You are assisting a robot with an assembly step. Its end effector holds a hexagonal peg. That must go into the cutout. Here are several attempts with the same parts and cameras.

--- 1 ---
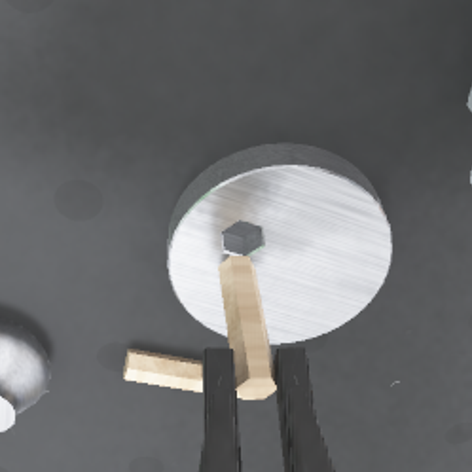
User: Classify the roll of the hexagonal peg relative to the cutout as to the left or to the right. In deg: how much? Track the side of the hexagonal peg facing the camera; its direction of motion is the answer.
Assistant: left, 14°
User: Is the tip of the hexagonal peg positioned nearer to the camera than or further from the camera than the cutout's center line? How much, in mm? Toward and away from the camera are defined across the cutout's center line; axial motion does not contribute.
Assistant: further, 6.5 mm
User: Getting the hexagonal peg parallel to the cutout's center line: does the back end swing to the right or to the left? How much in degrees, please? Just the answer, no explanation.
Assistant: left, 2°
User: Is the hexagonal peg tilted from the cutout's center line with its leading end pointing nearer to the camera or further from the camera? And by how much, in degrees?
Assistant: nearer, 8°

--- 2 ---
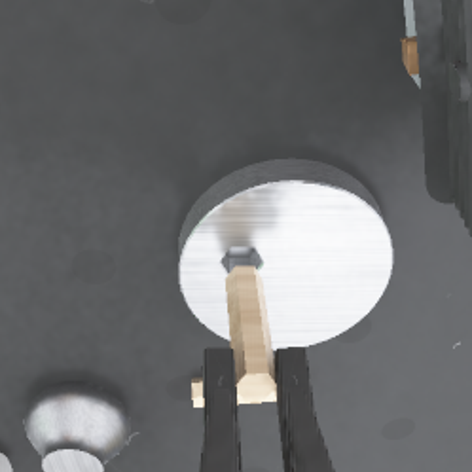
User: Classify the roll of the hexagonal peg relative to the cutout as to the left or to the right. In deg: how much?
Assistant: 0°
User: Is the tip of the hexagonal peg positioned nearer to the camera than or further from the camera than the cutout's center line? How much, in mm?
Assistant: 0.0 mm
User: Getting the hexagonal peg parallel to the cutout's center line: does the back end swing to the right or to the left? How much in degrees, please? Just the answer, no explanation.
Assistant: 0°
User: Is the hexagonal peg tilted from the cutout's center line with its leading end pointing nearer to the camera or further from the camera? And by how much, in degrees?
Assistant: 0°

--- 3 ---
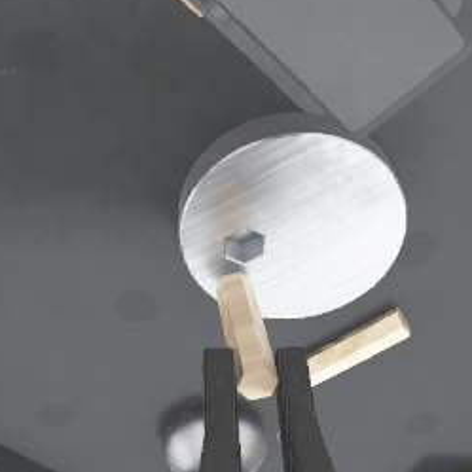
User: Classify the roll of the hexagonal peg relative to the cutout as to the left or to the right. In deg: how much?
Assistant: right, 20°
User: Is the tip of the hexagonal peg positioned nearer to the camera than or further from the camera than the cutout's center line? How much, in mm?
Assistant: further, 8.7 mm
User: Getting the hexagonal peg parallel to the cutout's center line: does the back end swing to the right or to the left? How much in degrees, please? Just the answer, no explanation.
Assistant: left, 5°
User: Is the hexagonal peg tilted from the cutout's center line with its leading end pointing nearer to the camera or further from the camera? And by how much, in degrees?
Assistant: further, 4°

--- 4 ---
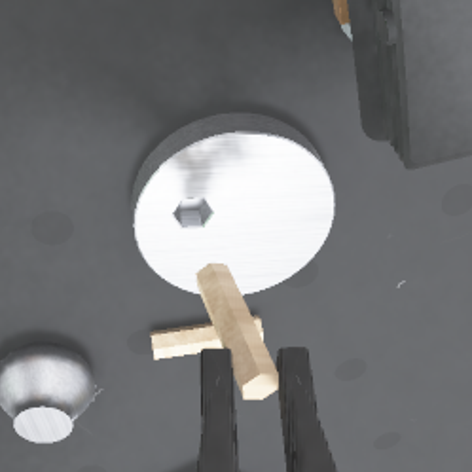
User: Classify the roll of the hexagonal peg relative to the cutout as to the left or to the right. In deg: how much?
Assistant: right, 22°
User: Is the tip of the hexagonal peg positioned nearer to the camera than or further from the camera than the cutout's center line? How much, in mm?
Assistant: further, 0.7 mm
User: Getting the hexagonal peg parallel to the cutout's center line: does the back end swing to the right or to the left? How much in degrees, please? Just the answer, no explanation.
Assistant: left, 8°
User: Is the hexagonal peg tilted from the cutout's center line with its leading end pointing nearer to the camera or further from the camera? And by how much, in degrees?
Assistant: nearer, 4°
